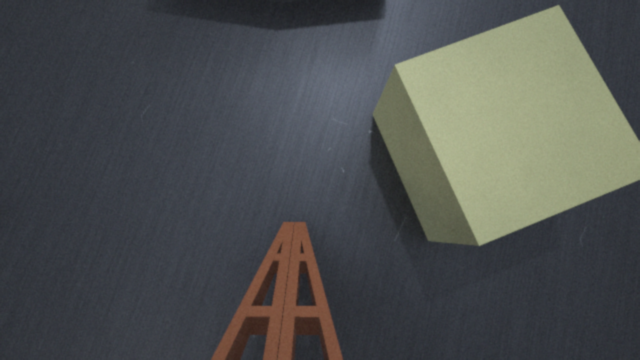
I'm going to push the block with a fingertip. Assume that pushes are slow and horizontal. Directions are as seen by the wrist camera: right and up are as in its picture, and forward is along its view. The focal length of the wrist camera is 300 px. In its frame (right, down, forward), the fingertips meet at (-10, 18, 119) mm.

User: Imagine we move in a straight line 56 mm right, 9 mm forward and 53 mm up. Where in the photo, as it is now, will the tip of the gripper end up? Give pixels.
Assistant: (427, 98)

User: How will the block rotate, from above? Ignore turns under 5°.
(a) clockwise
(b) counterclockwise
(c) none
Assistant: a

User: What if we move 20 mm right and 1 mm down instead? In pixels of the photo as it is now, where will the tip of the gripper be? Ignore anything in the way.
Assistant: (344, 228)
